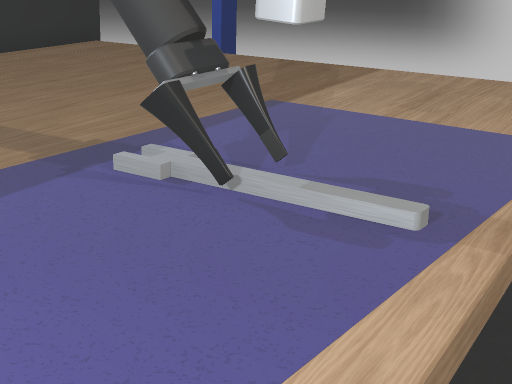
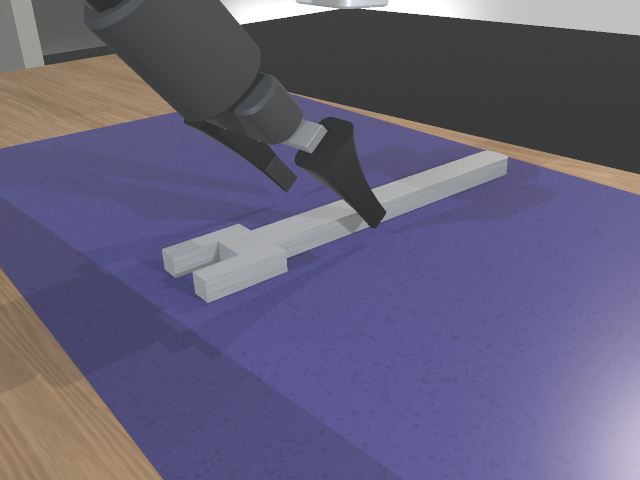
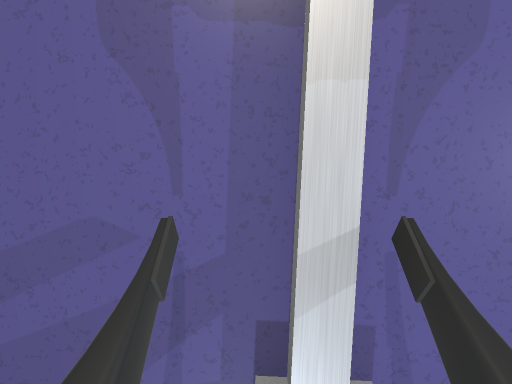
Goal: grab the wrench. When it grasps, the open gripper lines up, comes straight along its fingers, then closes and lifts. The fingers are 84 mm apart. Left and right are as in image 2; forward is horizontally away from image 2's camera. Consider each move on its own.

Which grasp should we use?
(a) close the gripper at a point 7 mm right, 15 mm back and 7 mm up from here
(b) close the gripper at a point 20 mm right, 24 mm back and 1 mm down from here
(b)

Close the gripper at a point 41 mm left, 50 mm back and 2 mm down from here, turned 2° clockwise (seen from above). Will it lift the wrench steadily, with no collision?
No.

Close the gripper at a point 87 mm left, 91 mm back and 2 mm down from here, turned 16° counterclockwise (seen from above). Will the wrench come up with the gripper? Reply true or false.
false

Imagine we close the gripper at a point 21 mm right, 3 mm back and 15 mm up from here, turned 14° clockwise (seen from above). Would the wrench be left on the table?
Yes

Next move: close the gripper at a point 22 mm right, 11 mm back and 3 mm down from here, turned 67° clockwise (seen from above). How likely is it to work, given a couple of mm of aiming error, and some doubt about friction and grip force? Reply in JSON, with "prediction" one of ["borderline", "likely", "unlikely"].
{"prediction": "unlikely"}

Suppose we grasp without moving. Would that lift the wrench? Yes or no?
Yes

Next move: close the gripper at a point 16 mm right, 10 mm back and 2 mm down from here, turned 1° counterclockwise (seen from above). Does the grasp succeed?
Yes

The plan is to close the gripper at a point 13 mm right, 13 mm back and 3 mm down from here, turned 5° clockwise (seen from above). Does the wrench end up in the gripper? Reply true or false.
true

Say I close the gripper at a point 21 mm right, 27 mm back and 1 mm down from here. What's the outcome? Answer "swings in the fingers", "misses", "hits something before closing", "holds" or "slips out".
holds

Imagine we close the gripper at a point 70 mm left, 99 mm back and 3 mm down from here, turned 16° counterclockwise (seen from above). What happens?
It swings in the fingers, since they grip too far from its center of mass.

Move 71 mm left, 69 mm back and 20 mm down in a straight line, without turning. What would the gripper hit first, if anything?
The table

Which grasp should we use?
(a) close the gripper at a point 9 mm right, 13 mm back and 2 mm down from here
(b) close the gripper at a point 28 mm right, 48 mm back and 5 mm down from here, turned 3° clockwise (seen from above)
(a)
